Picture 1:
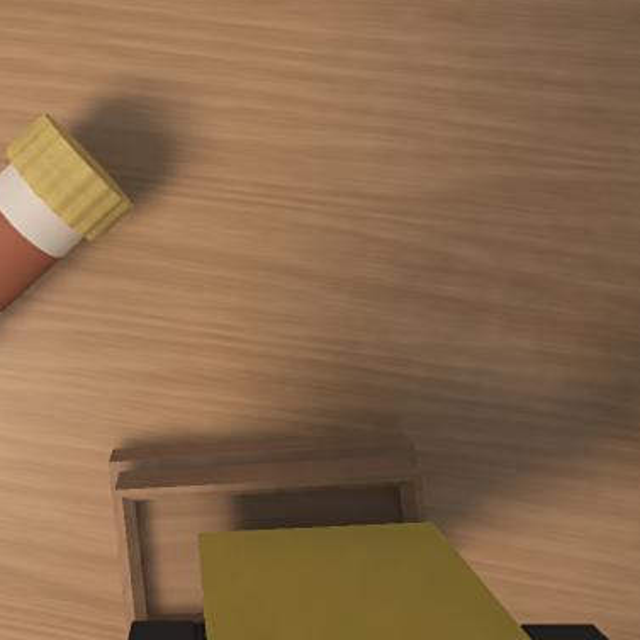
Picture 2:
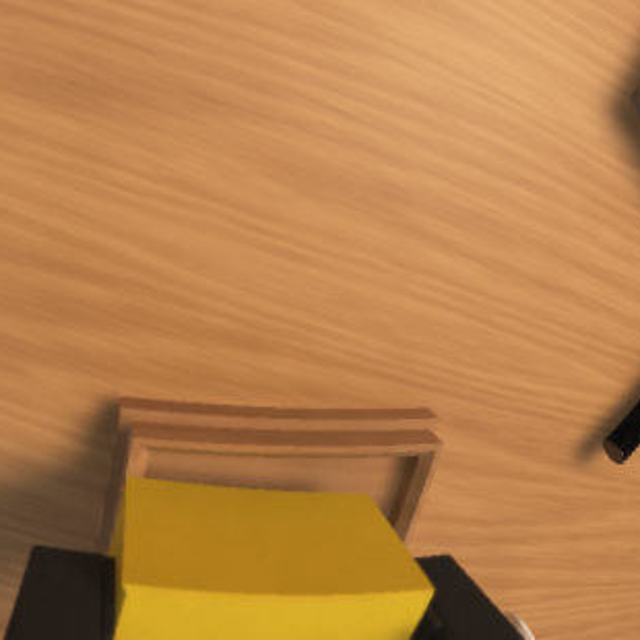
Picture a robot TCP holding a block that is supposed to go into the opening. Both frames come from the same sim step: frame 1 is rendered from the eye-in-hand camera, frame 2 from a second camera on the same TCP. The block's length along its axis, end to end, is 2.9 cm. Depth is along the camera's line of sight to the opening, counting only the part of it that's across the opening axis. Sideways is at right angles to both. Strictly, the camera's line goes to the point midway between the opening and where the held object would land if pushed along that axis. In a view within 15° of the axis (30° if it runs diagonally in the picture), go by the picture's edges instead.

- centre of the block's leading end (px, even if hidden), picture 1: x=315, y=570
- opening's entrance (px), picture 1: x=272, y=567
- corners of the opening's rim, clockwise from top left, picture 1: x=133, y=506, x=404, y=492, x=419, y=632, x=147, y=639
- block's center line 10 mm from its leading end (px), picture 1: x=336, y=622
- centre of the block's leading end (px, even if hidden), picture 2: x=239, y=529
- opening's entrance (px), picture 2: x=279, y=525
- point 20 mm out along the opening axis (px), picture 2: x=311, y=600
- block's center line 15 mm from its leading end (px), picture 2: x=253, y=583
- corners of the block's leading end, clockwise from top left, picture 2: x=130, y=478, x=360, y=495, x=333, y=568, x=112, y=553
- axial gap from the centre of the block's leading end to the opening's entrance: 0.0012 m
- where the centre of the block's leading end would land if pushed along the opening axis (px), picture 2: x=237, y=525
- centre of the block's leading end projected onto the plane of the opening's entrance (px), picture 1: x=313, y=565
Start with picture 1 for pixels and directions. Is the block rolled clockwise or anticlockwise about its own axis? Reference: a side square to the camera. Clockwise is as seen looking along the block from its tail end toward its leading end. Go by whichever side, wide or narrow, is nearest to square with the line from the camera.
clockwise
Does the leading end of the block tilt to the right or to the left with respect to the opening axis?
left
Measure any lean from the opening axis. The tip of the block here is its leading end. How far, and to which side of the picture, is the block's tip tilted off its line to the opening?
2° to the left
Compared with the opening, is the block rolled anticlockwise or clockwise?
clockwise
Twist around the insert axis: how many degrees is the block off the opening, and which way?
2°, clockwise
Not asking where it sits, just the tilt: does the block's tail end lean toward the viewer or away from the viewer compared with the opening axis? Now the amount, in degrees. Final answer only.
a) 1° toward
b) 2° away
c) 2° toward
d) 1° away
b
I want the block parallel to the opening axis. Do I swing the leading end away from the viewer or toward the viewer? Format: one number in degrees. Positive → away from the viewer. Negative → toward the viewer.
2
